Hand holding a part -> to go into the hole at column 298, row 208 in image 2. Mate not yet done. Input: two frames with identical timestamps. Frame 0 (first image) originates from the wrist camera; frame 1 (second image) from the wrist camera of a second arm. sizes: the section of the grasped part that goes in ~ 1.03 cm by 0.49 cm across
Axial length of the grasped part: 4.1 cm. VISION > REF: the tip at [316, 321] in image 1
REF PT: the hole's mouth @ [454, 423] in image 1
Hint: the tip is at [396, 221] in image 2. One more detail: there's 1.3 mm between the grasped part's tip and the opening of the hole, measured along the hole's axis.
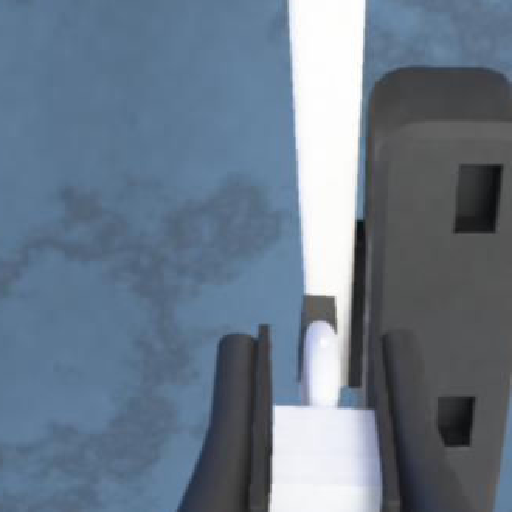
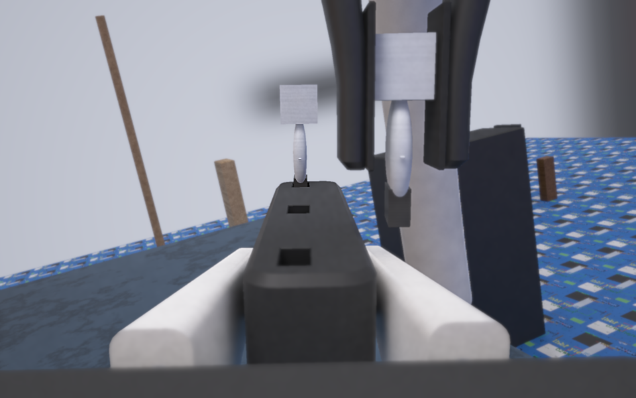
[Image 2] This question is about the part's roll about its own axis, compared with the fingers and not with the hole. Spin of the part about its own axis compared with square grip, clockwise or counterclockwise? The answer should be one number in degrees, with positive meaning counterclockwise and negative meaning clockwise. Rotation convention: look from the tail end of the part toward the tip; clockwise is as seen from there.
-5

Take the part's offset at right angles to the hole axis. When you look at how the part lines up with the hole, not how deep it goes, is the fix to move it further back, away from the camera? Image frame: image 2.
Yes

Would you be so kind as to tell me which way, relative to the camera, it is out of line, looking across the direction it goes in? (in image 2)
Toward the camera

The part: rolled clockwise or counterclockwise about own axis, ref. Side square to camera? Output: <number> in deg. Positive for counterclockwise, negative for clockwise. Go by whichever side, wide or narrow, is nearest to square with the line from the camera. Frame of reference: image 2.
6
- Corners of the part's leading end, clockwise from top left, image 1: [303, 293], [334, 295], [328, 347], [298, 345]
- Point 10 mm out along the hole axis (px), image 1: [463, 466]
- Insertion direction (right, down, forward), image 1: [-0.07, -0.54, 0.84]
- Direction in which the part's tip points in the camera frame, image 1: [-0.07, -0.54, 0.84]
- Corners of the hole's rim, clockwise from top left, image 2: [288, 205], [309, 204], [309, 213], [287, 213]
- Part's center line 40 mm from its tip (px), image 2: [400, 42]
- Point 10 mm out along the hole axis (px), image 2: [298, 173]
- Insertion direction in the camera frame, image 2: [0.01, 0.98, 0.19]
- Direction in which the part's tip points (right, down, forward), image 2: [0.01, 0.98, 0.19]
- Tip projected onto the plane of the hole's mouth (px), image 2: [396, 227]
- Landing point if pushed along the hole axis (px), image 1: [316, 315]
